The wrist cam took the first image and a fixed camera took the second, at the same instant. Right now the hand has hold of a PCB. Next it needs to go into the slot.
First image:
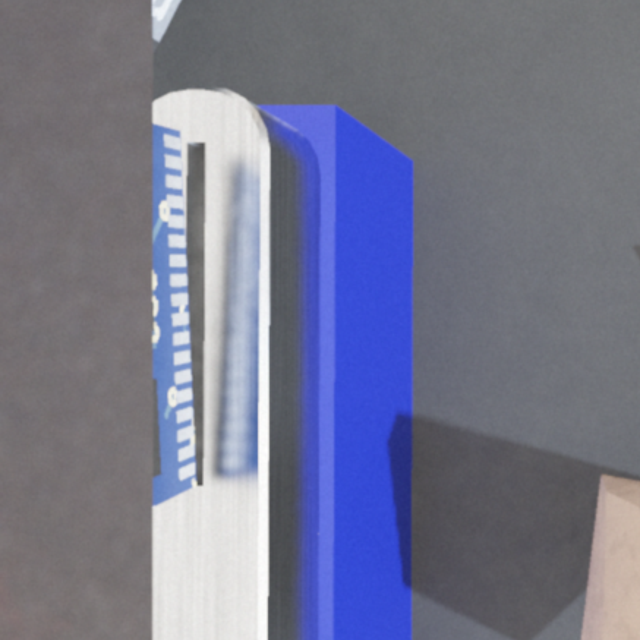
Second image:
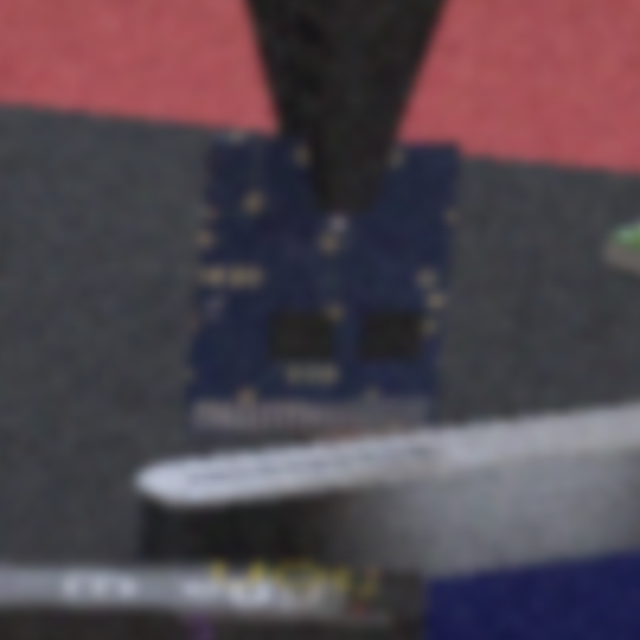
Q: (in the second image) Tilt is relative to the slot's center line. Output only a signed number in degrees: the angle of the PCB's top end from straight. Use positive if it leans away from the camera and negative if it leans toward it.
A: 5.3

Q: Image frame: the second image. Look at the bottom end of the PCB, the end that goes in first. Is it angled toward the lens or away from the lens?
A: toward

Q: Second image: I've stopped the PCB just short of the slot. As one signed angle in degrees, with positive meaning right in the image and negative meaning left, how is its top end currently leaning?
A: 4.3°

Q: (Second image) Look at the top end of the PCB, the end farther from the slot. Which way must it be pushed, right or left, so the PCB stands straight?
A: Left

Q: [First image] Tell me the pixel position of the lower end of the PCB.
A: (181, 311)

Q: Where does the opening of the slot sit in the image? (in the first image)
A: (195, 313)

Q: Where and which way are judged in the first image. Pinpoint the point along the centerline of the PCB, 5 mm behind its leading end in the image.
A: (159, 313)

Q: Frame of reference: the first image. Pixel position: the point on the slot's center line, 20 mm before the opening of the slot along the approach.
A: (86, 301)

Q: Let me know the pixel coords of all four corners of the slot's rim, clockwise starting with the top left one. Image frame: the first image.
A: (186, 142), (205, 142), (203, 486), (184, 486)

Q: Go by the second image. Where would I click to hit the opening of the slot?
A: (312, 464)

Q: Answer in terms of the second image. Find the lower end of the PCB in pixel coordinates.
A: (310, 428)

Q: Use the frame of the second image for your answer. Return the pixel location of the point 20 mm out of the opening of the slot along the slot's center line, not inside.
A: (314, 327)

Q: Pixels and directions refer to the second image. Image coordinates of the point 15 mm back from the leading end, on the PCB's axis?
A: (320, 323)

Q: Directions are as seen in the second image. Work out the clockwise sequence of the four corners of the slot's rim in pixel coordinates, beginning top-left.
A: (182, 478), (432, 446), (439, 451), (188, 483)

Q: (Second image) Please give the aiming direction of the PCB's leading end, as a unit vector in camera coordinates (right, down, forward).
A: [-0.11, 0.96, 0.25]

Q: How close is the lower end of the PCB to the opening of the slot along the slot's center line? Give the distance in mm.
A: 5.0 mm

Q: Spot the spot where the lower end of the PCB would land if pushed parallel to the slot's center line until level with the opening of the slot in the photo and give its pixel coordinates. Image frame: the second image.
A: (309, 462)

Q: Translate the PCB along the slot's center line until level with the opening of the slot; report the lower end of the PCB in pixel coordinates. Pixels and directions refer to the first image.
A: (204, 313)
